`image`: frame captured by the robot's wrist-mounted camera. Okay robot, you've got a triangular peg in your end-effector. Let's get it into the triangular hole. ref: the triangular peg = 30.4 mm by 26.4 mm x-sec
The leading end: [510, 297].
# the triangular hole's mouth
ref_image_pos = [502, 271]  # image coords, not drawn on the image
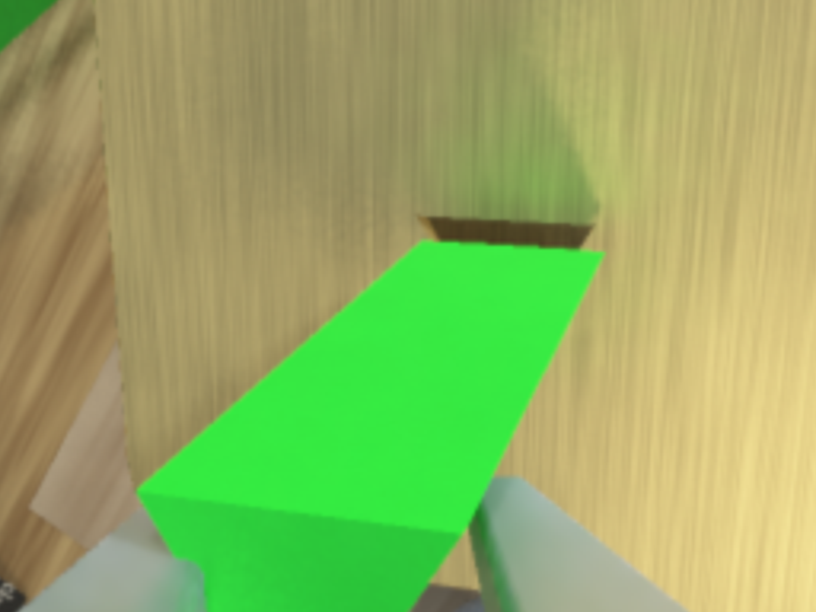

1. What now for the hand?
Move the triangular peg 3.2 mm left and 1.8 mm up in the image. Then slide it straight in.

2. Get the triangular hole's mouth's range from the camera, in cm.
21.5 cm

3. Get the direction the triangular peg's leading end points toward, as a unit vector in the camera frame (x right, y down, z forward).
[0.30, -0.30, 0.90]

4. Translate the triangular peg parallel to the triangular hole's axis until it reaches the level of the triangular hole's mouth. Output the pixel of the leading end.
[520, 282]

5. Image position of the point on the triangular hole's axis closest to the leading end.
[491, 285]

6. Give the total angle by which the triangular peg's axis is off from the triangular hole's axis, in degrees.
0 deg
